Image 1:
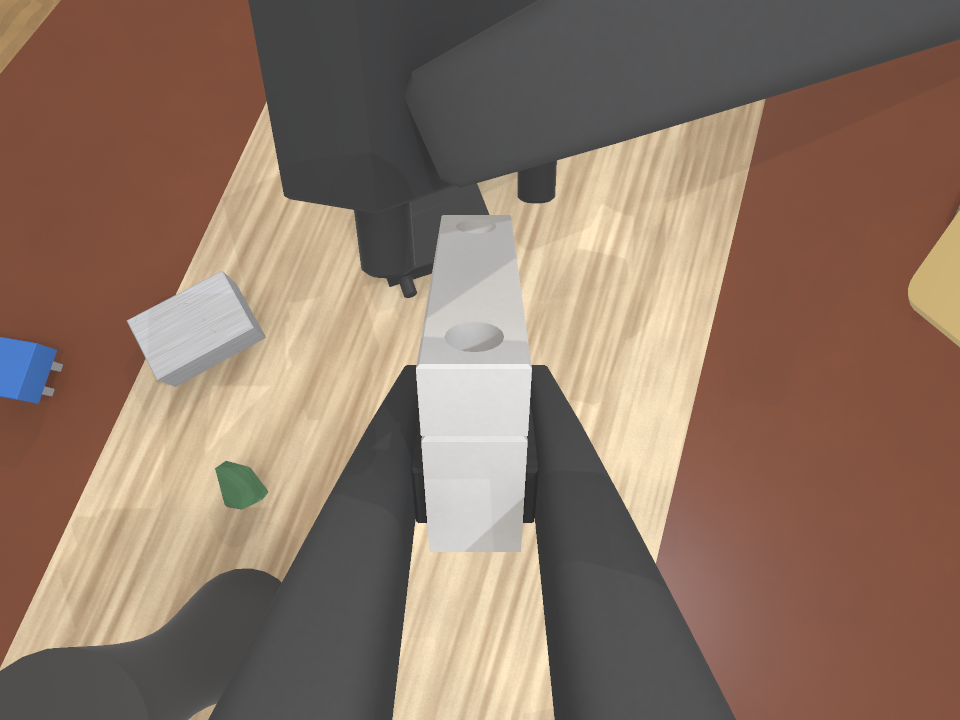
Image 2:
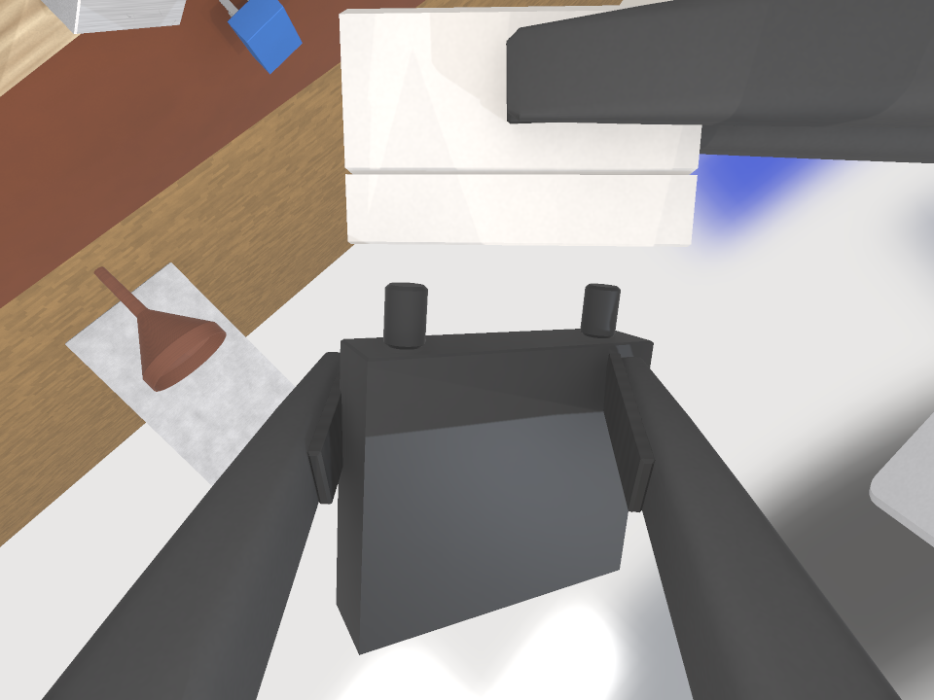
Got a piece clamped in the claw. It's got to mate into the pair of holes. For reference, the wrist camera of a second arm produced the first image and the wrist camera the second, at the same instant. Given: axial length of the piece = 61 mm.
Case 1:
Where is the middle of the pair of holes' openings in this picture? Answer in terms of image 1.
(475,270)
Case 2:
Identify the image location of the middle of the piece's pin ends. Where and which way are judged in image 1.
(475,228)
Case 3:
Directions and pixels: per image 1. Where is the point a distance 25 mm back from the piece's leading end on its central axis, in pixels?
(471,42)
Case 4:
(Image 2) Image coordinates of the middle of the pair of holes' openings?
(515,244)
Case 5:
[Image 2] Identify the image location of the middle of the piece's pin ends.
(515,285)
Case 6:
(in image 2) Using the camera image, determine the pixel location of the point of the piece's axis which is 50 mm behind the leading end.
(492,537)
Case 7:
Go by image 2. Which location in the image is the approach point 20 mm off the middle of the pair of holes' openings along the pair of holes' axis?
(512,356)
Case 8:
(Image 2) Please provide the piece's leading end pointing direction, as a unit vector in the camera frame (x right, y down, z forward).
[0.07, -0.97, -0.23]
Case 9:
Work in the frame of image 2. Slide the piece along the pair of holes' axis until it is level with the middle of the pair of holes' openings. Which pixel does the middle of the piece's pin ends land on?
(516,244)
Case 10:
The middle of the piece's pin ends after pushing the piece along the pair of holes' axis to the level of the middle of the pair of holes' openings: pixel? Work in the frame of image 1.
(475,271)
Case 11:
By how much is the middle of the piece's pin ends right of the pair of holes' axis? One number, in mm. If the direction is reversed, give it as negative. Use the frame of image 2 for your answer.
0
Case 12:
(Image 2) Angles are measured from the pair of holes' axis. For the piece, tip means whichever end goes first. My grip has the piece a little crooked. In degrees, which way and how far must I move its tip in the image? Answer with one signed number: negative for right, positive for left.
4°
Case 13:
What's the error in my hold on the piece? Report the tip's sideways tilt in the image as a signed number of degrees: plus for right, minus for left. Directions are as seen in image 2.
4°
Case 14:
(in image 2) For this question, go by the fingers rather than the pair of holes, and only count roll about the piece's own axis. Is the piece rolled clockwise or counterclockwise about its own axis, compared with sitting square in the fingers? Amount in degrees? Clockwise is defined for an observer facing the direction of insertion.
clockwise, 31°
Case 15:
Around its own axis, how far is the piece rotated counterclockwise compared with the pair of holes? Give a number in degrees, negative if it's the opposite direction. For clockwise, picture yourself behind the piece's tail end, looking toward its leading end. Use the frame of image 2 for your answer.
-32
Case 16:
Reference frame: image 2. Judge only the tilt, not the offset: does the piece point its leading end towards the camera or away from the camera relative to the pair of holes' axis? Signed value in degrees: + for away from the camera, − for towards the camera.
-1
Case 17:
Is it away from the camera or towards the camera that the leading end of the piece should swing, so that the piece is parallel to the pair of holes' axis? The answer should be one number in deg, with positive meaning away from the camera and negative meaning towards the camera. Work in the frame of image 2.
+1
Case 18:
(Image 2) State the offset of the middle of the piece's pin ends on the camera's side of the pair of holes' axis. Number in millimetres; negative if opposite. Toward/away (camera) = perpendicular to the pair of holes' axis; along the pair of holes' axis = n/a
0
